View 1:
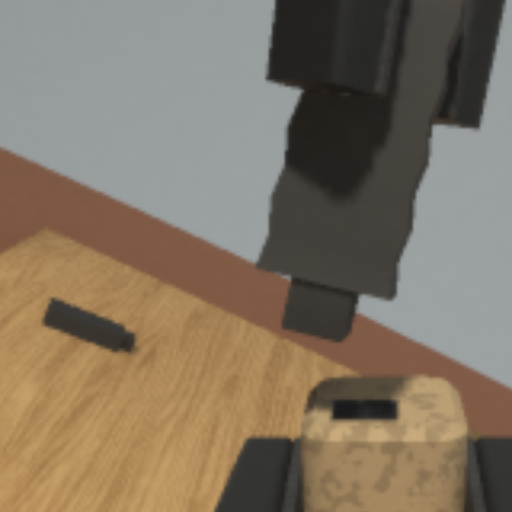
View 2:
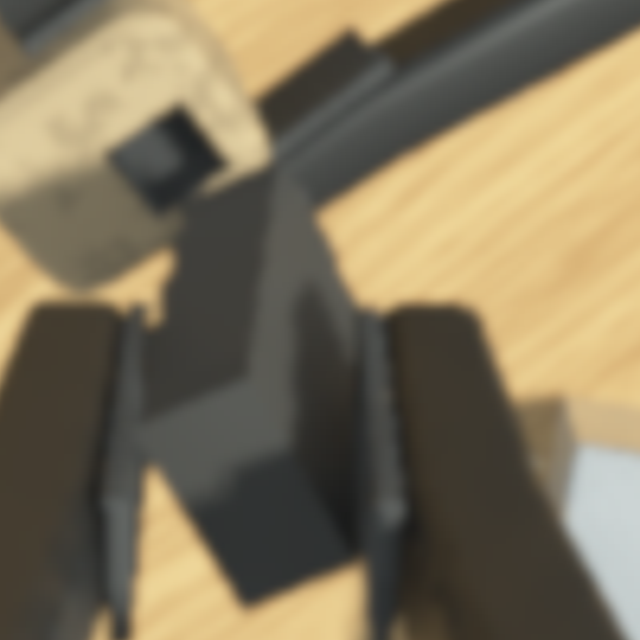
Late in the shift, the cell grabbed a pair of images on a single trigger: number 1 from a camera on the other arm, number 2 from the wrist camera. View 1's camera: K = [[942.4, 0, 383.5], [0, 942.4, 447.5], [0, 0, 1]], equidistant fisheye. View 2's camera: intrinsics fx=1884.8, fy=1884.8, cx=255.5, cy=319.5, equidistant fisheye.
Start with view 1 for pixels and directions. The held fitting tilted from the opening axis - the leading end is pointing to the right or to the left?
Left
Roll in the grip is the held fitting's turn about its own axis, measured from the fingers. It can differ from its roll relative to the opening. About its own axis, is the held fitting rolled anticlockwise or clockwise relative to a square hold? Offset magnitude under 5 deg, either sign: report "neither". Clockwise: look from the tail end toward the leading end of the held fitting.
Anticlockwise
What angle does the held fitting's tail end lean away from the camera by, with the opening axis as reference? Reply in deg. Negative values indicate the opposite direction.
6
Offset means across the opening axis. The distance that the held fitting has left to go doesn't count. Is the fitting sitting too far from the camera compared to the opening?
No
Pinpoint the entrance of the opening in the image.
[365, 409]
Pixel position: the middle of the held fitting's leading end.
[315, 332]
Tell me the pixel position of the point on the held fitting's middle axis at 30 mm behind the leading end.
[366, 118]
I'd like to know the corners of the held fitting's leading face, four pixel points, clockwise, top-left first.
[282, 328], [293, 322], [348, 336], [340, 342]
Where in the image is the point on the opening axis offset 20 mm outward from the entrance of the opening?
[364, 275]
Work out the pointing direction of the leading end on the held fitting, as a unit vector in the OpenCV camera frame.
[-0.23, 0.94, 0.24]
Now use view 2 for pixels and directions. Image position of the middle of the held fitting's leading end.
[279, 234]
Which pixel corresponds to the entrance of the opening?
[169, 159]
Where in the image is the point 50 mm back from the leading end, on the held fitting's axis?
[245, 498]
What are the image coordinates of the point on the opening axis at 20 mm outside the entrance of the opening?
[198, 258]
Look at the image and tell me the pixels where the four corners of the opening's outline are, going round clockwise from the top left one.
[103, 153], [181, 100], [233, 166], [157, 217]
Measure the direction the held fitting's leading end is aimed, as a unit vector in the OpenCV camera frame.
[0.06, -0.41, 0.91]
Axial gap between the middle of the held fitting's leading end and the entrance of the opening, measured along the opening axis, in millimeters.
13.3 mm
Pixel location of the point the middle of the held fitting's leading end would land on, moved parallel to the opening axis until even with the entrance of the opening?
[255, 171]
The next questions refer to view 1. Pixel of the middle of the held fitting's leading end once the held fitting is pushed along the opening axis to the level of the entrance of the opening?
[318, 424]
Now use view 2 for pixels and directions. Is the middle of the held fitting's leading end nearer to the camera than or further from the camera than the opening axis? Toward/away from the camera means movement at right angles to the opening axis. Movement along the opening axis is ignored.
Further
